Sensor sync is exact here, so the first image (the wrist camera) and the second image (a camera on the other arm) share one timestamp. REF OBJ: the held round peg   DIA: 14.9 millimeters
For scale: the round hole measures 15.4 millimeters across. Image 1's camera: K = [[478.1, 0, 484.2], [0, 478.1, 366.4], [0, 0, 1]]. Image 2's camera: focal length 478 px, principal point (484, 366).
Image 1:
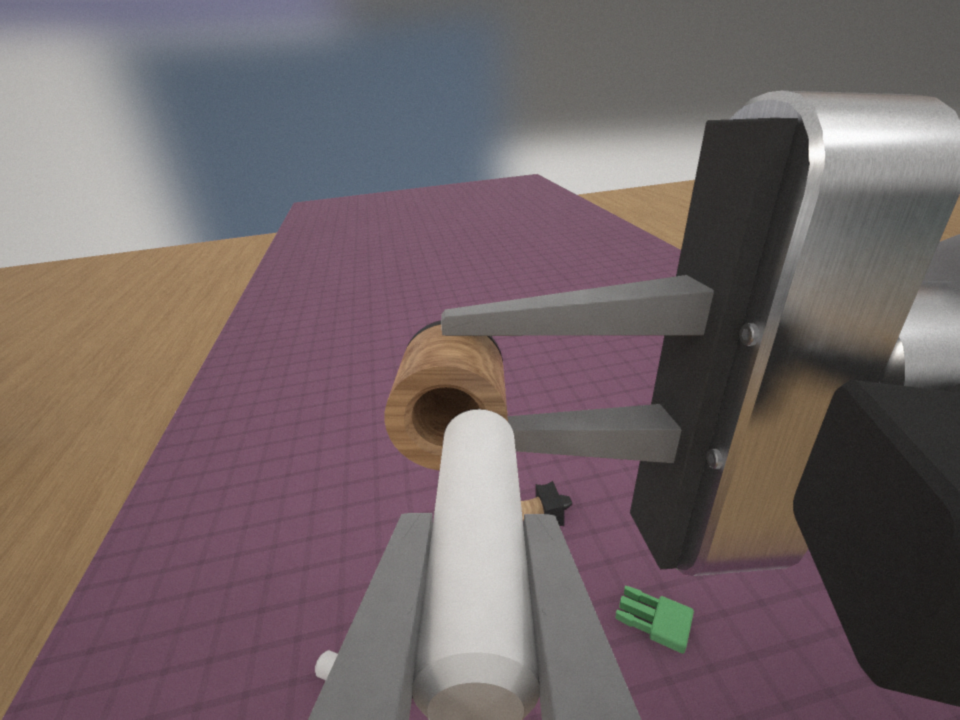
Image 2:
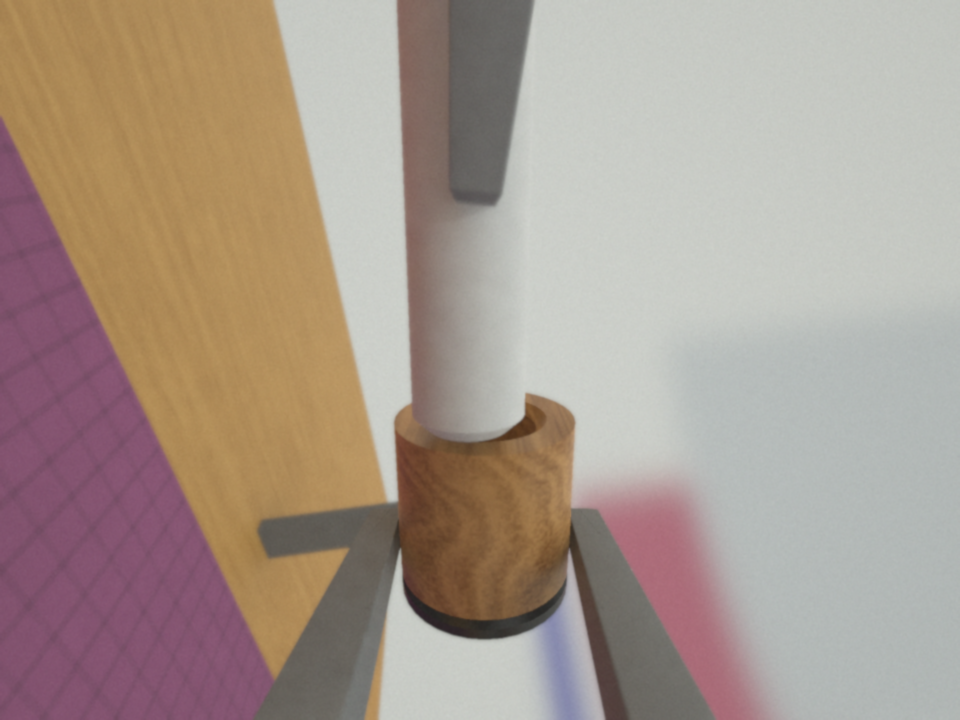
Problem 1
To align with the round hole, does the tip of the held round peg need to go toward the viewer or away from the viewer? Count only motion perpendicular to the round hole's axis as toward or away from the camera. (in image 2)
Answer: away
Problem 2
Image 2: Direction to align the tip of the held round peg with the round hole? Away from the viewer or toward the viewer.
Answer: away
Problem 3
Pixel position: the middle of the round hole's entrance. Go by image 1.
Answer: (446, 421)
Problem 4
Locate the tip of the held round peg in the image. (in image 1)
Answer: (479, 434)
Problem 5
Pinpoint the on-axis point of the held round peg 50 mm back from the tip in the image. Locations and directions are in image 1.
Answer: (476, 665)
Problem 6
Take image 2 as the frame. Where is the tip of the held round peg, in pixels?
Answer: (468, 425)
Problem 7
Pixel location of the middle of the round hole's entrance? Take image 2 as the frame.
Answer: (484, 416)
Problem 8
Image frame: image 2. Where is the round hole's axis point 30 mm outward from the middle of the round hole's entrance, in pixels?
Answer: (484, 204)
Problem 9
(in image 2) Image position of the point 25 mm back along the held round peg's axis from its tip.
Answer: (467, 231)
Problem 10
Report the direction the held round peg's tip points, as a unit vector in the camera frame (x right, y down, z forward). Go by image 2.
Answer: [0.00, 0.96, 0.26]
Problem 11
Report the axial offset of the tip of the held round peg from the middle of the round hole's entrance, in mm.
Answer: 1.5 mm
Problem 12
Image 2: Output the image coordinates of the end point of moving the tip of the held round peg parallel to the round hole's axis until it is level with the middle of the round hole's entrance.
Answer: (468, 435)
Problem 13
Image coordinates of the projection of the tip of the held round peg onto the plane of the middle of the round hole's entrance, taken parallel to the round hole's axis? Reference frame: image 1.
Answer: (479, 430)
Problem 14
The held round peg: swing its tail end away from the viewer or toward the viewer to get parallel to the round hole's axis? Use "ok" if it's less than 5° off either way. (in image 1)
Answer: ok
